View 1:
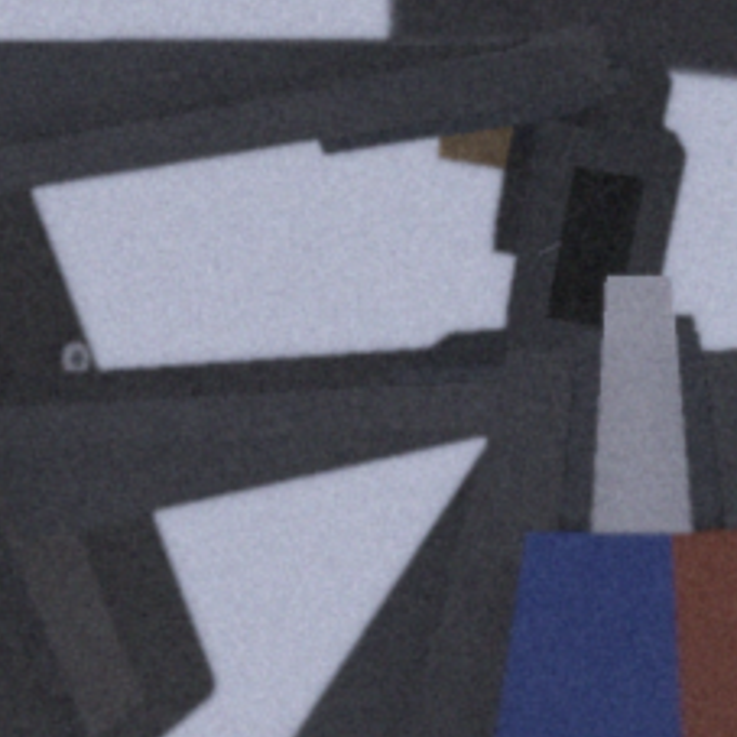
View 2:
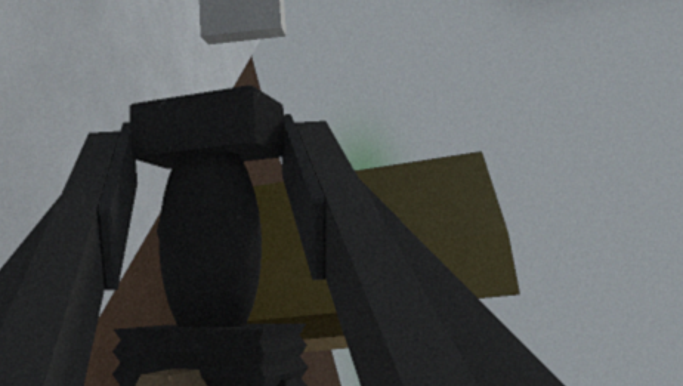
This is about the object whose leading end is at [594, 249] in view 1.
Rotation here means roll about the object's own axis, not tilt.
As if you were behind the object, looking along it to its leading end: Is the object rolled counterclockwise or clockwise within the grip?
counterclockwise

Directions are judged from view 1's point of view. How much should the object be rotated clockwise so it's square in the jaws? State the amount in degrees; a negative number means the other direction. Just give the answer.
-26

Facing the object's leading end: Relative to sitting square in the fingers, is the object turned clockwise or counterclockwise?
clockwise

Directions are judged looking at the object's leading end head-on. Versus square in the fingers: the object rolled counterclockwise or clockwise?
clockwise
